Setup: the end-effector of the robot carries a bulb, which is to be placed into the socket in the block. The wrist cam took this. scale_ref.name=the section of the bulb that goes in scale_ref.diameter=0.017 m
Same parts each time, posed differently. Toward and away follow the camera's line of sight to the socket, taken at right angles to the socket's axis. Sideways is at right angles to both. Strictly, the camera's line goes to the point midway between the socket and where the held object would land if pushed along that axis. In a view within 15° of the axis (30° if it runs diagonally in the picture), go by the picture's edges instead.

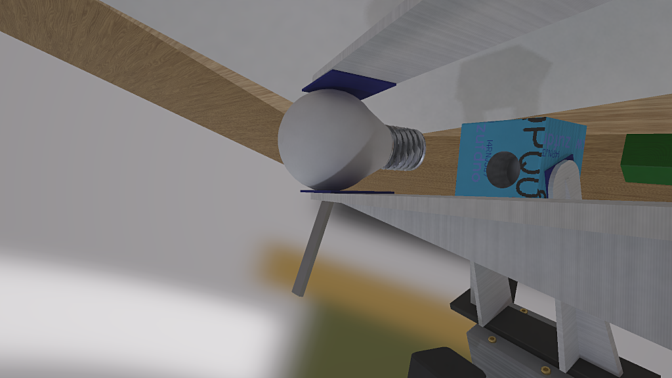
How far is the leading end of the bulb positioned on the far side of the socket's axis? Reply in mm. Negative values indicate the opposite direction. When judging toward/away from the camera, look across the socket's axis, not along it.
-0.4
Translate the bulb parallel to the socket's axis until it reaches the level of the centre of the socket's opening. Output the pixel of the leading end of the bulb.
[504, 159]
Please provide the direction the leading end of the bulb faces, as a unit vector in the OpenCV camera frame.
[0.87, 0.02, 0.50]

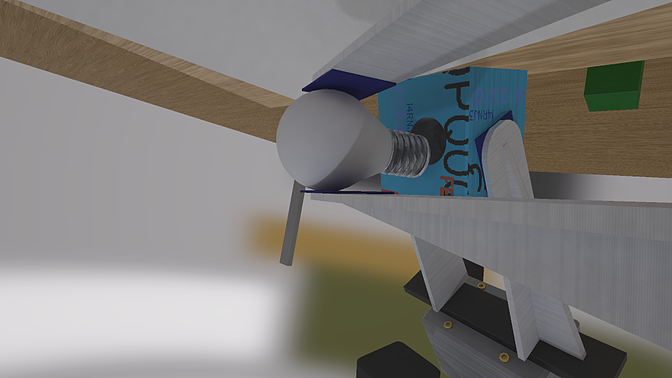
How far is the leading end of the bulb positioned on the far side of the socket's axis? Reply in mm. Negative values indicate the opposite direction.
3.2
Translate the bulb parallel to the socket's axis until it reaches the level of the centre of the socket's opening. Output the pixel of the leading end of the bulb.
[422, 156]
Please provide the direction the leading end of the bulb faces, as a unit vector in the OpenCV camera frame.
[0.91, 0.10, 0.39]

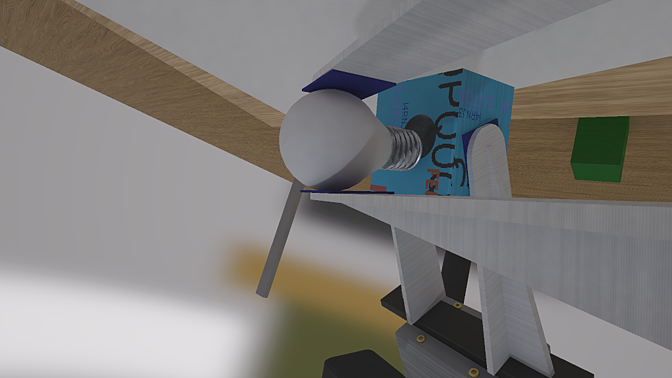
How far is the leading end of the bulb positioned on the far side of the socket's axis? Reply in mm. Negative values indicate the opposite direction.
0.8
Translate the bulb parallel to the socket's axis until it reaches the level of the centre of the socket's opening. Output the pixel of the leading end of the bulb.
[414, 151]
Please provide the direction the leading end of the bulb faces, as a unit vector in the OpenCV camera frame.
[0.82, 0.01, 0.57]

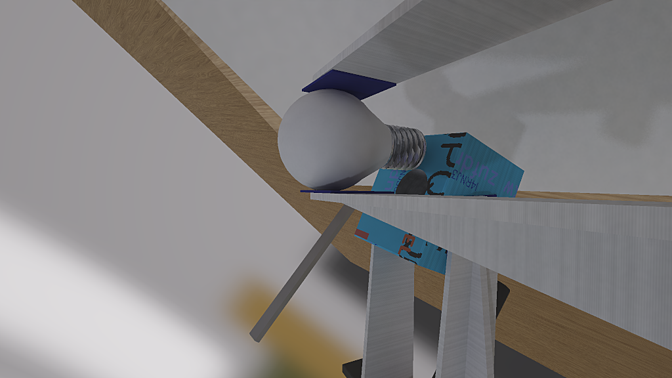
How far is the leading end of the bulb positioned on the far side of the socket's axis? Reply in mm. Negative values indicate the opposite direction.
5.8
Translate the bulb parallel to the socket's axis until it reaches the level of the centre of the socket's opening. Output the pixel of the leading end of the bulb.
[420, 154]
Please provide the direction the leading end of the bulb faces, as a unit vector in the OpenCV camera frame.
[0.87, 0.01, 0.49]

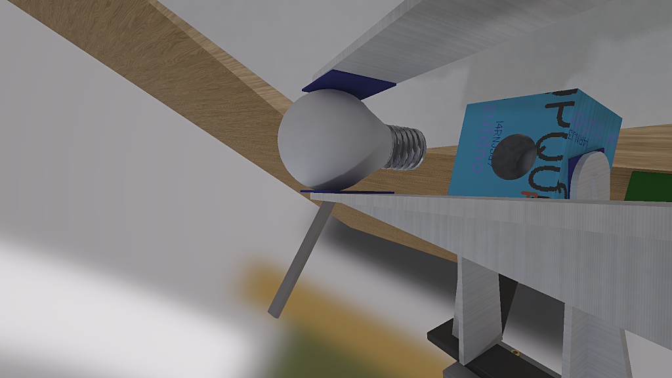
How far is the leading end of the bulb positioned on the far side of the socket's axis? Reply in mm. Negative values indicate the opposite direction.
20.8
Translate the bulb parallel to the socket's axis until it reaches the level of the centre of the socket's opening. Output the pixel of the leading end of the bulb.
[462, 165]
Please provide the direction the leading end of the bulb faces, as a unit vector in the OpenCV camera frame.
[0.87, 0.01, 0.49]

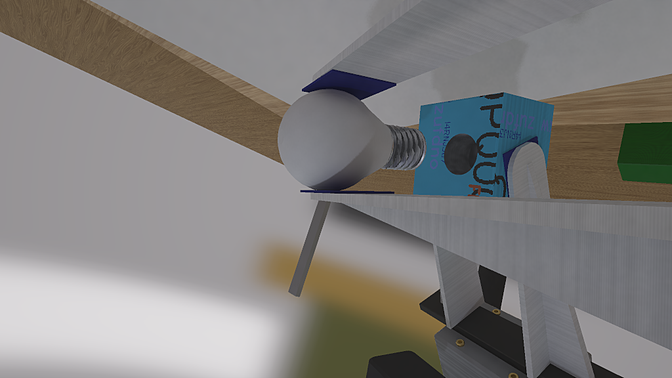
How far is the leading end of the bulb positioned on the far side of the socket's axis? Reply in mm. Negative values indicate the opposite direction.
0.0
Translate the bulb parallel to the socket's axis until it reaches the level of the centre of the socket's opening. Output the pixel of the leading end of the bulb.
[459, 154]
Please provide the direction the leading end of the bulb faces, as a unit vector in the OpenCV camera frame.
[0.87, 0.01, 0.49]

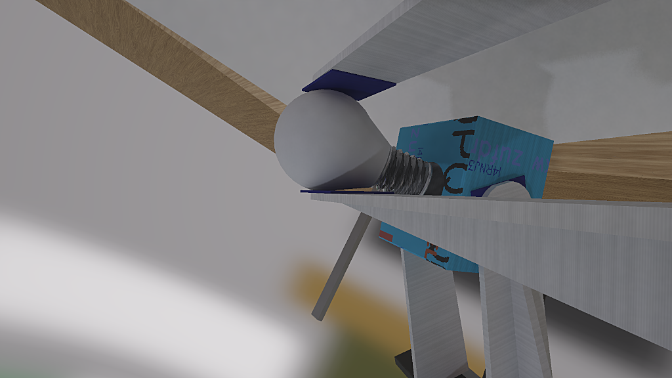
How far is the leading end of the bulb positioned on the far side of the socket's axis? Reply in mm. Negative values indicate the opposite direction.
-0.4
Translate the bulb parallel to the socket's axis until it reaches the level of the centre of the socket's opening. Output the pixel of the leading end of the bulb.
[428, 185]
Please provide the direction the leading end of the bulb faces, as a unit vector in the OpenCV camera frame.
[0.91, 0.38, 0.15]

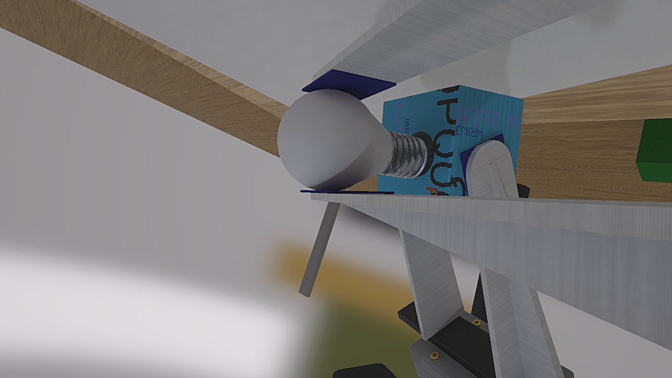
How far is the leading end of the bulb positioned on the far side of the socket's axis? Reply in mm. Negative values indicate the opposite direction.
-1.3
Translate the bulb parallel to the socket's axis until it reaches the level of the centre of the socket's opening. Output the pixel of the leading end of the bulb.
[420, 158]
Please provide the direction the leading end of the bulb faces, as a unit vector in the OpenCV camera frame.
[0.88, 0.11, 0.46]
